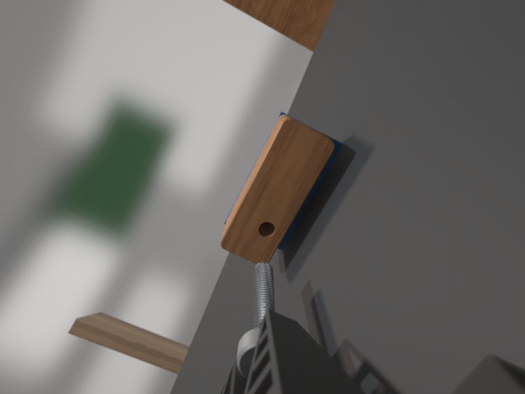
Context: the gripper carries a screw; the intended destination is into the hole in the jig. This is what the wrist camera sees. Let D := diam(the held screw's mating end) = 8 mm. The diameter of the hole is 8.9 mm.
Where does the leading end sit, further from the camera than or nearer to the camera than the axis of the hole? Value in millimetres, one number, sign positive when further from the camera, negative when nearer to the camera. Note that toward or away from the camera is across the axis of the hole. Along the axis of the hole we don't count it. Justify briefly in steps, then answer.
Leading end at [263, 269], hole at [266, 229]
Gap along the axis ≈ 34.1 mm
Pushed straight in, it lands at [263, 234]
Its miss has a component of 5.1 px further from the camera
Scale that way ≈ 1.72 px/mm
Offset = 5.1 / 1.72 = 3.0 mm
=> 3.0
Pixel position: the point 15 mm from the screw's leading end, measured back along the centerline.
[263, 290]
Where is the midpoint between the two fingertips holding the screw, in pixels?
[261, 347]
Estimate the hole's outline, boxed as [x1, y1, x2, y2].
[258, 222, 275, 237]
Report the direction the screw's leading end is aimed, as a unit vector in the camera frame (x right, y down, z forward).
[0.00, -0.30, 0.95]
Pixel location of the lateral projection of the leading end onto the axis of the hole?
[268, 263]
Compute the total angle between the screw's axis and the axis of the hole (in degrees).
0
